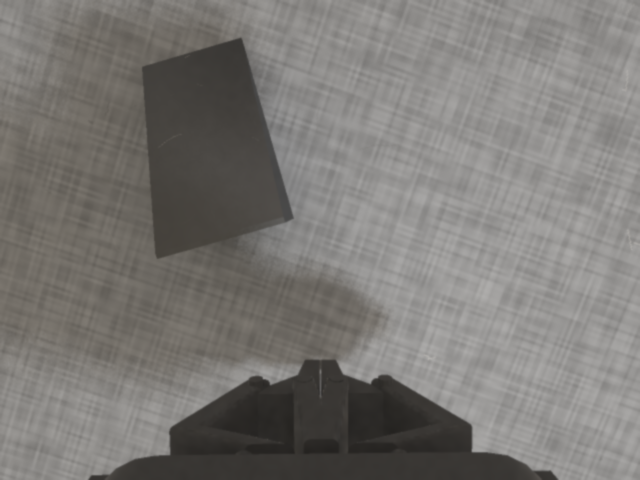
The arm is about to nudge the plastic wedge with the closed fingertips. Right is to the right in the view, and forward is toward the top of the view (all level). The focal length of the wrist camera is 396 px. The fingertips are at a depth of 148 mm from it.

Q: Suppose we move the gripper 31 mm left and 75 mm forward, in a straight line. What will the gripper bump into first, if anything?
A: The plastic wedge

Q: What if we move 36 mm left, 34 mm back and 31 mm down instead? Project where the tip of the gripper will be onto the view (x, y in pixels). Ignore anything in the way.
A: [241, 428]

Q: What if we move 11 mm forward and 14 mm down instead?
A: [320, 346]
